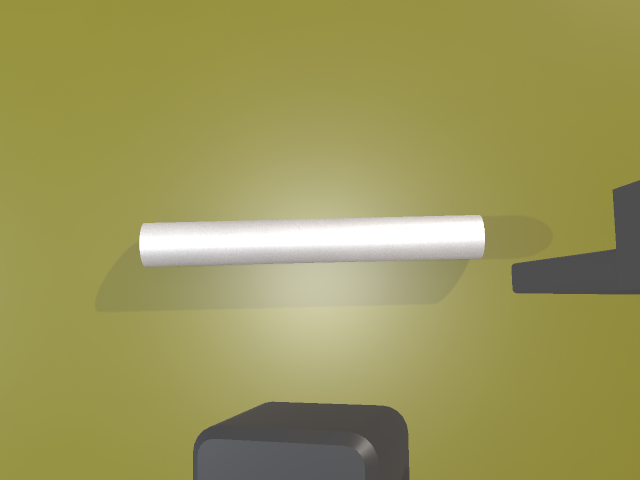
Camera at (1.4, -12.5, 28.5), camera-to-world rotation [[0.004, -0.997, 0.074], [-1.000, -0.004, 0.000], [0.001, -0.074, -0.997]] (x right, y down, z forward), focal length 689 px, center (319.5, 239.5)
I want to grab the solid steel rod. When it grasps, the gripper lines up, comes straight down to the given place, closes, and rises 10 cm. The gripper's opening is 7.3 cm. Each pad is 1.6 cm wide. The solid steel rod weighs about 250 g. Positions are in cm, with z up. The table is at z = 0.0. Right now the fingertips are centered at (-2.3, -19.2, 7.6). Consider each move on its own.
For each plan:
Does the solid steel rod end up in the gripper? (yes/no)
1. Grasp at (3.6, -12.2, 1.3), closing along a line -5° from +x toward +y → no
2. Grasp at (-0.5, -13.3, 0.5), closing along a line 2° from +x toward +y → no
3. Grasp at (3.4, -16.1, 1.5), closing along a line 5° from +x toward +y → no
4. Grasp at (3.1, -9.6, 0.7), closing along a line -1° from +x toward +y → yes
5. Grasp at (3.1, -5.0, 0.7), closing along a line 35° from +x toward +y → no
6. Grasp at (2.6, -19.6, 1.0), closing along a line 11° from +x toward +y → no
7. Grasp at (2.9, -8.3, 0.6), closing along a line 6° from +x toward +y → yes
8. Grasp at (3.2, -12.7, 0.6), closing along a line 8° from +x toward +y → yes
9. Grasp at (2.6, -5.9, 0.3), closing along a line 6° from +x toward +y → yes
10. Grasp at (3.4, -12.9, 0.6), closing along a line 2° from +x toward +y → yes
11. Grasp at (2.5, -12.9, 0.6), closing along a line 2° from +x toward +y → yes
